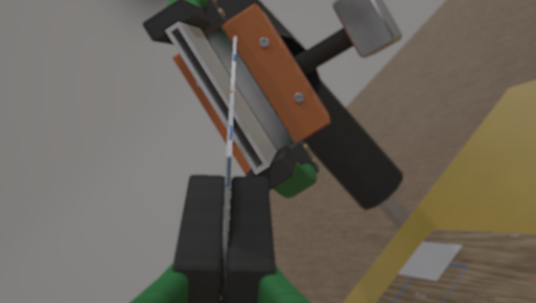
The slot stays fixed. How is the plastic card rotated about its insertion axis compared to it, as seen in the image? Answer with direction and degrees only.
clockwise 36 degrees
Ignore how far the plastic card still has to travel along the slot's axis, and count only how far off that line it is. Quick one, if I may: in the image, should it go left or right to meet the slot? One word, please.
left
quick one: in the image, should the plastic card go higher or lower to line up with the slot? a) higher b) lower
a
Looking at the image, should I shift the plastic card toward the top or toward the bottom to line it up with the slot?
Shift it toward the top of the image.
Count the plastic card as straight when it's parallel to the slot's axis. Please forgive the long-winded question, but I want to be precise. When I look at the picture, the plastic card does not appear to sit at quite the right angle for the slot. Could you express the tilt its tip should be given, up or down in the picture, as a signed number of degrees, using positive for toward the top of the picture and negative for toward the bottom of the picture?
-17°
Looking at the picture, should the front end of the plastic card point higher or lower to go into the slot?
lower
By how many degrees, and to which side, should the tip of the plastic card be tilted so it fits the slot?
7° to the right
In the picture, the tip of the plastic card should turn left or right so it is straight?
right
